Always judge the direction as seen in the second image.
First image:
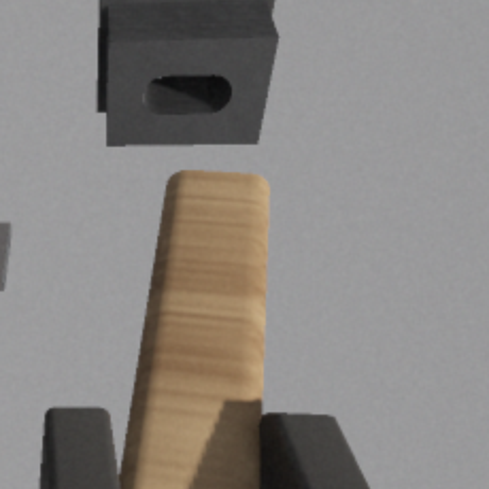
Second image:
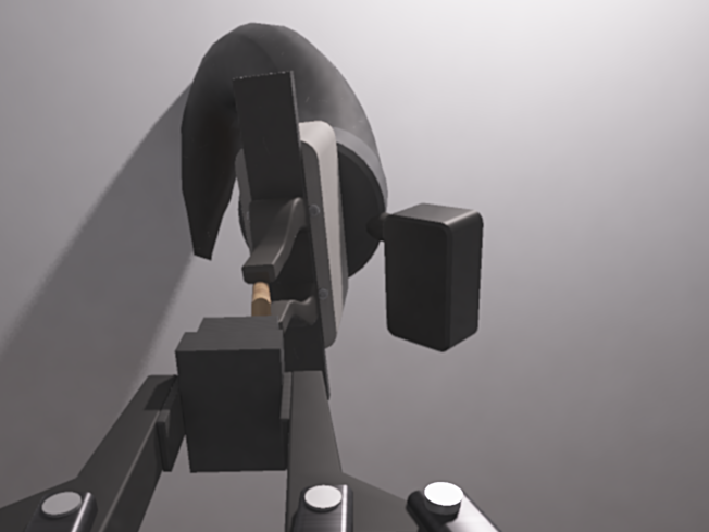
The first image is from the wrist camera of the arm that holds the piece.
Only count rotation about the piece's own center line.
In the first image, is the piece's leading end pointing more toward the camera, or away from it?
away
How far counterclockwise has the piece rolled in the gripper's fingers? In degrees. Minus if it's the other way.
-7
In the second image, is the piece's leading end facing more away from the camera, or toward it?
toward
